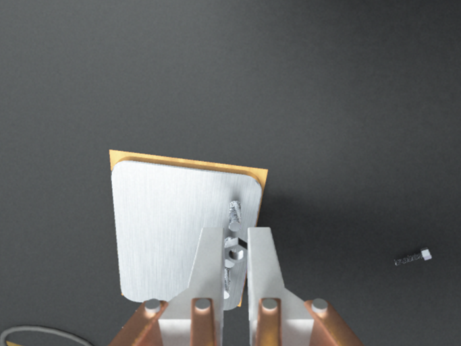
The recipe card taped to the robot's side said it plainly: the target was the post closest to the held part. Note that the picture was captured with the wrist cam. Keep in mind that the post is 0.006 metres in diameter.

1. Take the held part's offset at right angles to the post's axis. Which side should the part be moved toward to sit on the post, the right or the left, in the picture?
left
